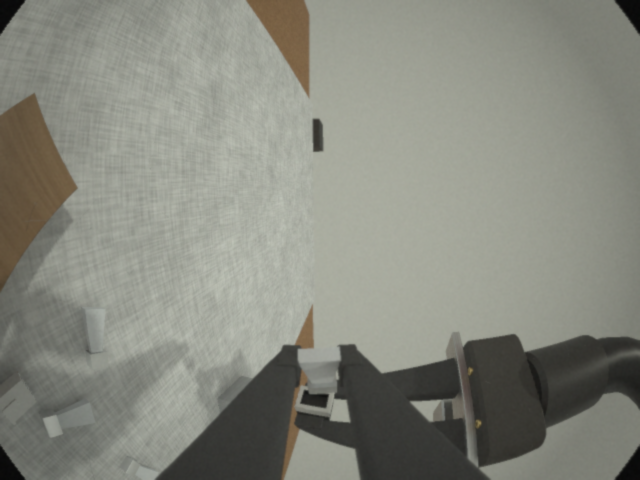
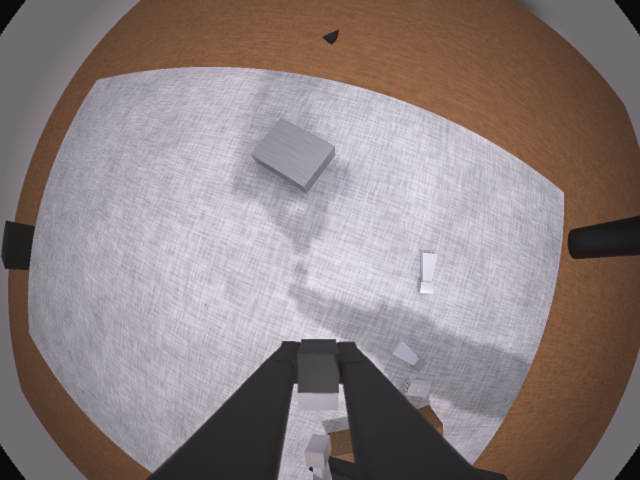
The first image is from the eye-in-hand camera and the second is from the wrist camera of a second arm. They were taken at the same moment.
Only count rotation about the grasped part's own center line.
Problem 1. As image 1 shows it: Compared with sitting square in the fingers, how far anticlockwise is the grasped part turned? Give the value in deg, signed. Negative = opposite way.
2
